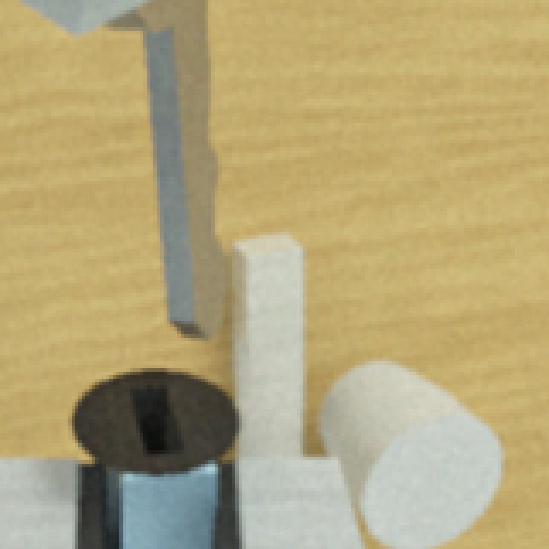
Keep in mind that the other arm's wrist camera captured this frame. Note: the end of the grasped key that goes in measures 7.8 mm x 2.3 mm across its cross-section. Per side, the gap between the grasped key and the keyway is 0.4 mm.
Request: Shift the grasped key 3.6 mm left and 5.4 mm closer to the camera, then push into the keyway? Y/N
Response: No. Swing the grasped key's tail end 5° right and 8° closer to the camera, pivoting on its tip. Turn it 32° counterclockwise, as seen from its tail end. Then make that move, and guide it straight in.
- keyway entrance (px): [155, 420]
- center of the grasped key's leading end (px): [202, 332]
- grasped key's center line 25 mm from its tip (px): [179, 36]
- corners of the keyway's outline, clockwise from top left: [128, 390], [165, 386], [184, 452], [145, 456]
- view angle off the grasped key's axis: 63°
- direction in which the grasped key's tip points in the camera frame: [0.08, 0.83, 0.56]
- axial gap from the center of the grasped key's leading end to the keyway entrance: 4.9 mm
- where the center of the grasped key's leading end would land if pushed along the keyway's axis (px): [200, 380]
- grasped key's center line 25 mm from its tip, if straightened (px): [210, 51]
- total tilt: 10°
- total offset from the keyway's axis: 6.5 mm
